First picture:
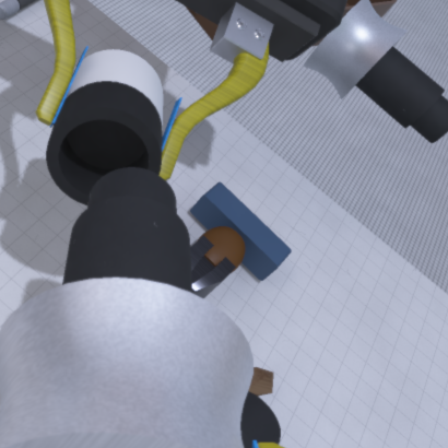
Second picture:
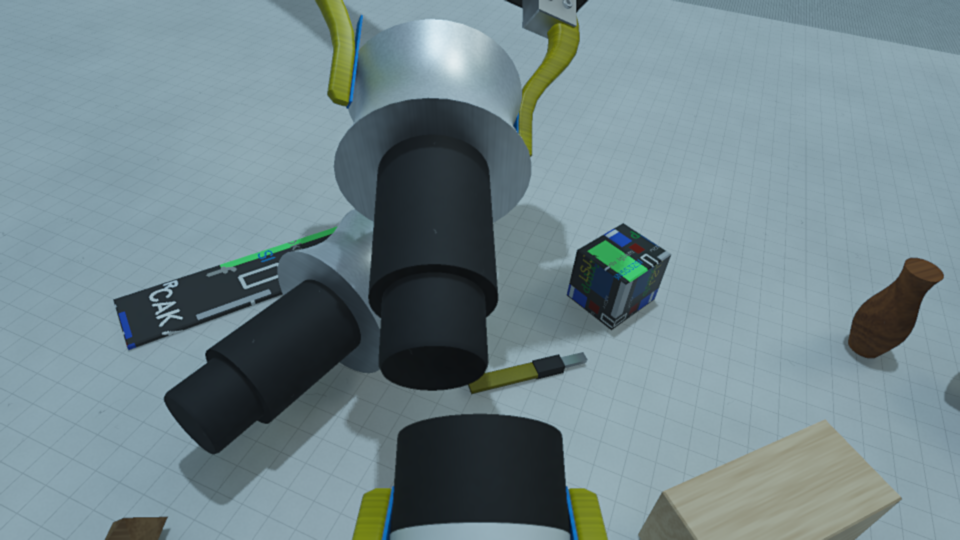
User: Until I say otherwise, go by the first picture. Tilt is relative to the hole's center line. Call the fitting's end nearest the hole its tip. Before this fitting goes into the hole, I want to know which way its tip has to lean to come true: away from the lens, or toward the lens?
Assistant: Away from the lens
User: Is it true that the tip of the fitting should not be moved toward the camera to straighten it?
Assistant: Yes
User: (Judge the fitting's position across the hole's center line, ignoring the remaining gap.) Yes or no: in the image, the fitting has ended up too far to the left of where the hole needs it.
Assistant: No
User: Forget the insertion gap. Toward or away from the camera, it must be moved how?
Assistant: Toward the camera
